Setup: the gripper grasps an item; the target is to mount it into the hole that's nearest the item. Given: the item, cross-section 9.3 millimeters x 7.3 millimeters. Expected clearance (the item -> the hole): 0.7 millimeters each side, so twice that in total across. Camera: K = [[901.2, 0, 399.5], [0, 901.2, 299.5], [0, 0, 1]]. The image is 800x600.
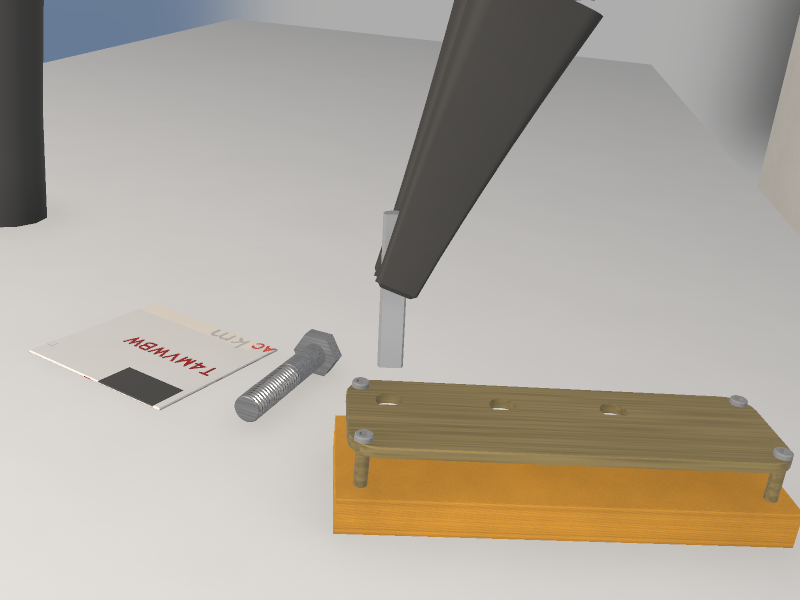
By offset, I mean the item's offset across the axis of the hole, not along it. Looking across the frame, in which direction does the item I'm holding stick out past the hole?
To the left.
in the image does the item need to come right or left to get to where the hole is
right
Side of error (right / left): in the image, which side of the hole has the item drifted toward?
Left
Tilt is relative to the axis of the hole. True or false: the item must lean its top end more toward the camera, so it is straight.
True
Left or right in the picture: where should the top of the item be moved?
Right
